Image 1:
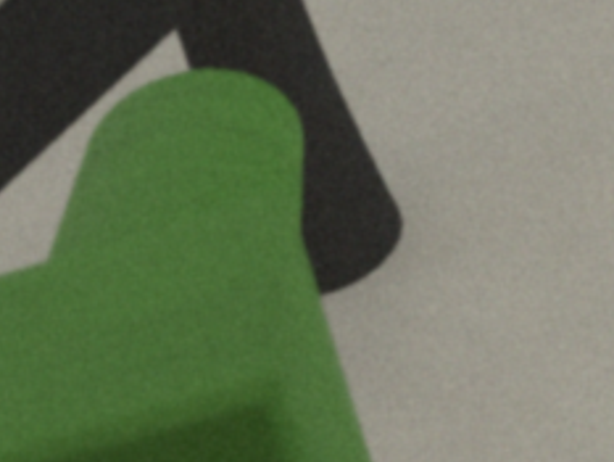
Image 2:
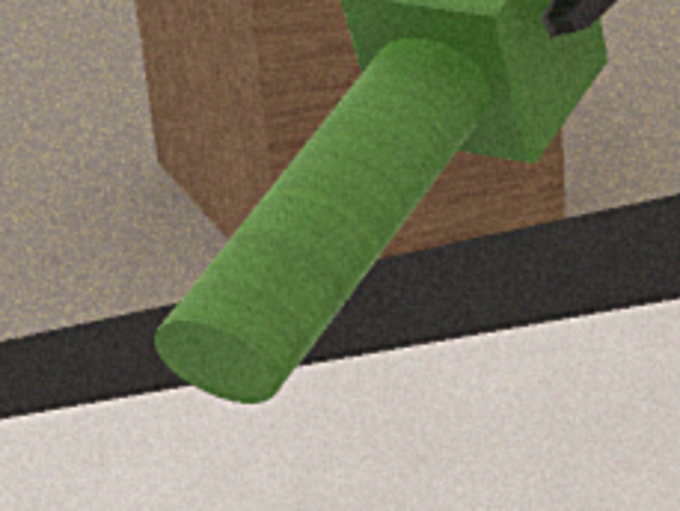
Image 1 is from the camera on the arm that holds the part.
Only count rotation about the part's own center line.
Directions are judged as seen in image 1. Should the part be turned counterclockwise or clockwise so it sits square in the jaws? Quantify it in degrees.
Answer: clockwise, 17°
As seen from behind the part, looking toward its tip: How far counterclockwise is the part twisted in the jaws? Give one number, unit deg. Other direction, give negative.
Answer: +17
